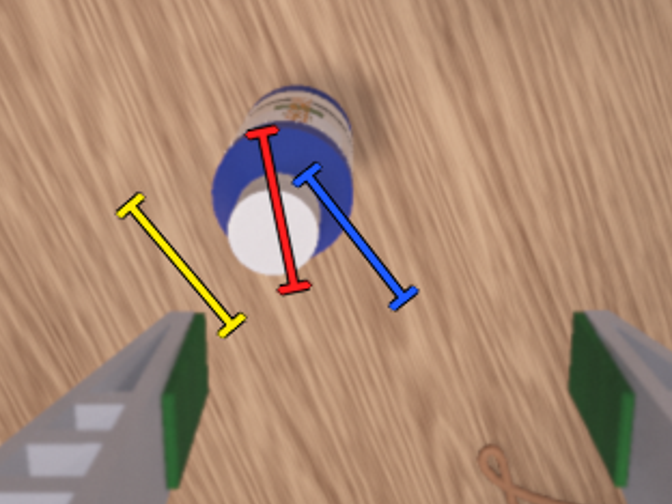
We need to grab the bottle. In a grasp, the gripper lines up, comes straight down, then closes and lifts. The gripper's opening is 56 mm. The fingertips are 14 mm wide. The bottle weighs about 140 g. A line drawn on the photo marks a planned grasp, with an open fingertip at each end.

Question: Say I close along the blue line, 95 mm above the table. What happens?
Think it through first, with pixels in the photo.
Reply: Open fingertips: (306, 174) and (403, 298)
Way in: a finger hits the bottle at (286, 206).
Answer: A finger hits the bottle on the way in.
